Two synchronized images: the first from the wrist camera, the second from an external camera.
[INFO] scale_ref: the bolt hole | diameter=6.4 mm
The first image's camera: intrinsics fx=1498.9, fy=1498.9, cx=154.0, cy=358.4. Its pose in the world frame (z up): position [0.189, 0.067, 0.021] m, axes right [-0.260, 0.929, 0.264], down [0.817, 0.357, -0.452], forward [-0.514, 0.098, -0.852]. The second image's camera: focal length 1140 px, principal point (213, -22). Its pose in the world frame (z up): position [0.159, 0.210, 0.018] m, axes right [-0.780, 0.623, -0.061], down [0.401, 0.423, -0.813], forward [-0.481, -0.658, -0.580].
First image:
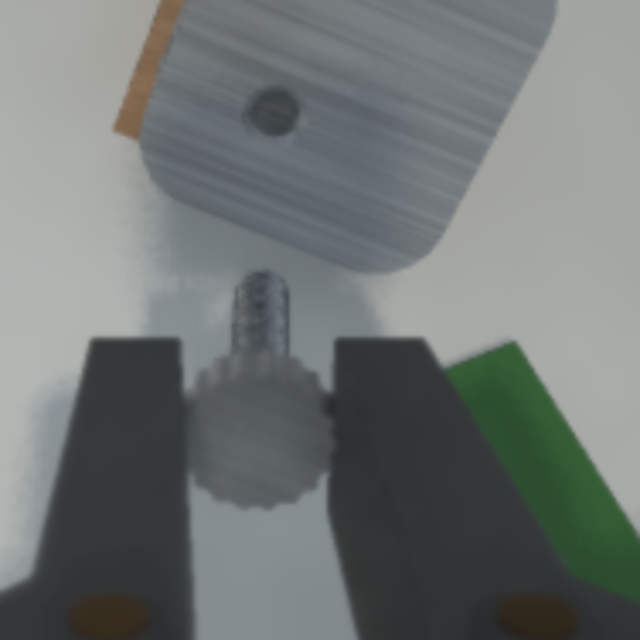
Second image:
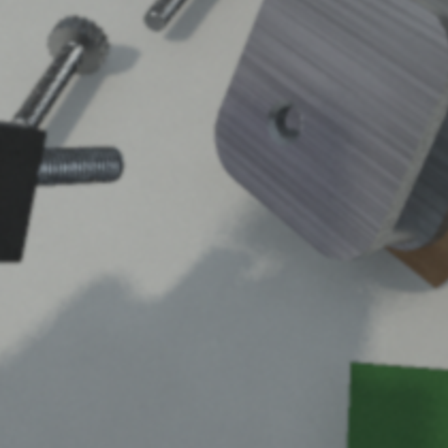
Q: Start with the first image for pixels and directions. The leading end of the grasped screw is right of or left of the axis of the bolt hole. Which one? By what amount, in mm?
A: Left, 0.5 mm

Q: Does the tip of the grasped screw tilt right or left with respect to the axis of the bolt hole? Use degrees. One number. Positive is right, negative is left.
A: 0

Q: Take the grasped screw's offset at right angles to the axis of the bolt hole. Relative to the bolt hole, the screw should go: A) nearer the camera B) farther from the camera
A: A

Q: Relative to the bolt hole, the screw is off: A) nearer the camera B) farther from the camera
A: B
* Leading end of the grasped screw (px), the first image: (261, 292)
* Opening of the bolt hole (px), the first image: (274, 116)
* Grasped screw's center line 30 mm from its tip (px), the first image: (256, 430)
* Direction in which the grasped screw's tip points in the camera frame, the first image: [0.08, -0.46, 0.89]
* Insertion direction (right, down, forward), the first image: [0.09, -0.47, 0.88]
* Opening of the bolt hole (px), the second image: (284, 122)
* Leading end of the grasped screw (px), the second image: (113, 164)
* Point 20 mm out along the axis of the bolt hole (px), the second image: (209, 124)
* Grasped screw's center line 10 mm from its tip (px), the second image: (64, 166)
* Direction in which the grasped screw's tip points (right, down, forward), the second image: [0.69, 0.08, 0.72]
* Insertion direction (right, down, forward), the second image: [0.70, 0.07, 0.71]
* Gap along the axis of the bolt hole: 40.5 mm
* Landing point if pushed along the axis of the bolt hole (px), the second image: (278, 155)
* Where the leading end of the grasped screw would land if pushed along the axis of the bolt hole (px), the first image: (269, 161)

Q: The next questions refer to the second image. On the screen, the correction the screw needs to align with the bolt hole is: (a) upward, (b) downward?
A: (a) upward

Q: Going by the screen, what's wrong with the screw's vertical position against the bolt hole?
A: It's low
